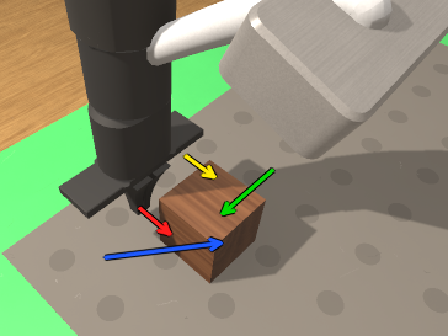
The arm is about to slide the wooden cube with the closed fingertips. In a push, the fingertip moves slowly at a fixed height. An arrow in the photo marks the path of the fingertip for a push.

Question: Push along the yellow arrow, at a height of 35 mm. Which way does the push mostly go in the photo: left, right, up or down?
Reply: right

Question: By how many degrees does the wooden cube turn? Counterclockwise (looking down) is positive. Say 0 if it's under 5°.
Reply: -13
